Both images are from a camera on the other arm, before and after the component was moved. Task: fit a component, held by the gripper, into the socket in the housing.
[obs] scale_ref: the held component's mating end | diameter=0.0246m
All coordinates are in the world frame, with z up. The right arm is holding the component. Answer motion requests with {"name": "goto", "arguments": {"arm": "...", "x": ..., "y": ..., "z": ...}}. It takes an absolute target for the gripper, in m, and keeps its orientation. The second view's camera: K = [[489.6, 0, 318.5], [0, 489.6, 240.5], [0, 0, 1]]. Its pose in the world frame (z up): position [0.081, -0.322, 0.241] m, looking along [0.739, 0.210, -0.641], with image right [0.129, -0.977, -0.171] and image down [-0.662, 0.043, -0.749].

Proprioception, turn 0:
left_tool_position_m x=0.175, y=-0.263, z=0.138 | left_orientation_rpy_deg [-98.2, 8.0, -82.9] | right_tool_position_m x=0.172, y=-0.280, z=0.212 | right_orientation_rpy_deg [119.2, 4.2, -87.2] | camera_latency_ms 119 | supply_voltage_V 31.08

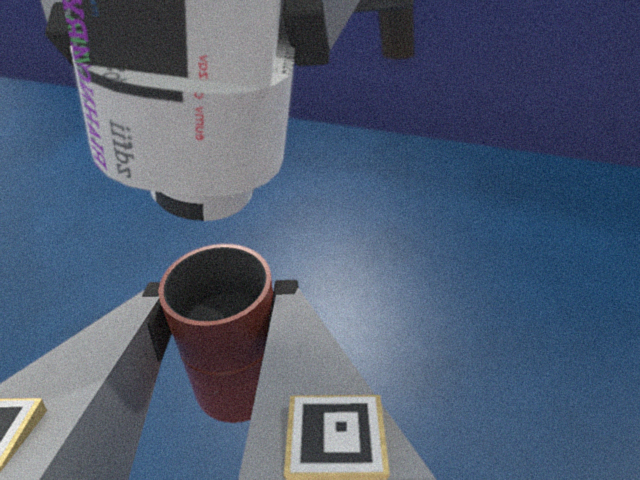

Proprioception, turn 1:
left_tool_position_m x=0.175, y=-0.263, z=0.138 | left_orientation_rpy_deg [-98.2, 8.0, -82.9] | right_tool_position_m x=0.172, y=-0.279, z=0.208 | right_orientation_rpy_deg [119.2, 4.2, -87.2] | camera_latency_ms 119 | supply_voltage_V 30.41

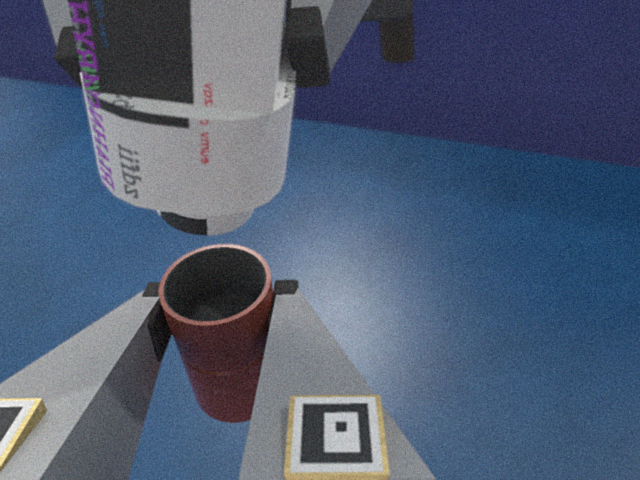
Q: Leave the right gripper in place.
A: {"name": "goto", "arguments": {"arm": "right", "x": 0.172, "y": -0.279, "z": 0.208}}

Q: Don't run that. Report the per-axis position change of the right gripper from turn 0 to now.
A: x=0.000, y=0.001, z=-0.004
